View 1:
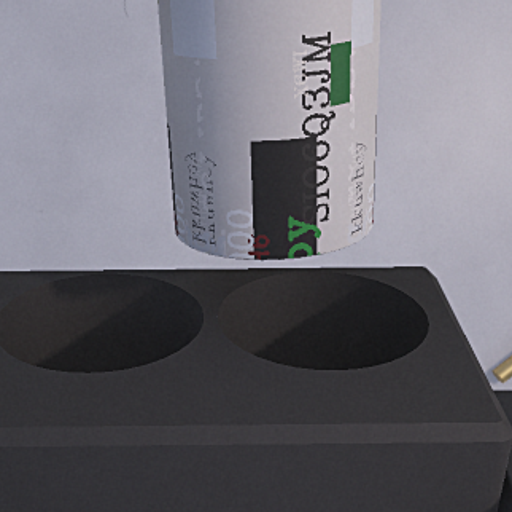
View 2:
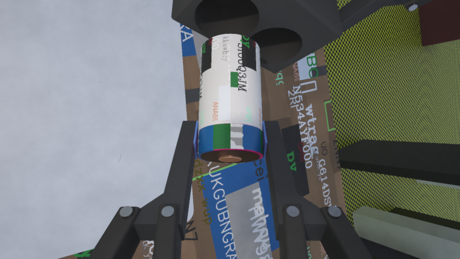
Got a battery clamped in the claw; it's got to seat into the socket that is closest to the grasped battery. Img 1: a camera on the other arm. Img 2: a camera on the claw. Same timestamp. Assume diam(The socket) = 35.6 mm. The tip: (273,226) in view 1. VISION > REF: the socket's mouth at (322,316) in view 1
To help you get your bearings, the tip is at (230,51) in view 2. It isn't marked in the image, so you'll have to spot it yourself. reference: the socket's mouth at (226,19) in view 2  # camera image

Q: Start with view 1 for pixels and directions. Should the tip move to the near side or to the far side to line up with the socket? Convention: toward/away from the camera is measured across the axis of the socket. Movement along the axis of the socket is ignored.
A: near side

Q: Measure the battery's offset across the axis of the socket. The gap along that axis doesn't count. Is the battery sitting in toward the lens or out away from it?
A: out

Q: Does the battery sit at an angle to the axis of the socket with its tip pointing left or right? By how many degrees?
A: right, 3°

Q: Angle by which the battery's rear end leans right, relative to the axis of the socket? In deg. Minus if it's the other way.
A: -3

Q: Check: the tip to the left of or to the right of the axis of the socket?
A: left

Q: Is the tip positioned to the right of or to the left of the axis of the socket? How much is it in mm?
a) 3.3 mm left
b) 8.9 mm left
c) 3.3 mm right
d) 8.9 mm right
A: b

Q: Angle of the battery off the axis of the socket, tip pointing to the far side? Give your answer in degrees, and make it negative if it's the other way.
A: -3

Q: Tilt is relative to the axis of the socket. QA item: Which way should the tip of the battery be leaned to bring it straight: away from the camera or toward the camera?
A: The tip should be leaned 3° away from the camera.
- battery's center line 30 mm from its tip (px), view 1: (269,35)
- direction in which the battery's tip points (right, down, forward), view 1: [0.06, 0.87, 0.49]
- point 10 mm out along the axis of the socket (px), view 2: (226,33)
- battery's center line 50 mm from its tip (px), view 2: (230,136)
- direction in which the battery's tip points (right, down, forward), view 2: [0.00, -0.95, 0.31]
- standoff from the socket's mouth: 13.5 mm
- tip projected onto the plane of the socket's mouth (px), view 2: (230,32)
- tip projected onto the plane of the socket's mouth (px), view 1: (270,298)

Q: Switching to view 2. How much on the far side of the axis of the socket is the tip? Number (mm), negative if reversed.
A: 10.5

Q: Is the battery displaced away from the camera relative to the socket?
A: Yes

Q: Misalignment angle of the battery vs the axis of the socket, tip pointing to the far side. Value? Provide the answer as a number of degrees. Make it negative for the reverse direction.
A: -4

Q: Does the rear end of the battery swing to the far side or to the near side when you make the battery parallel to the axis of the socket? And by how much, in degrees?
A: near side, 4°
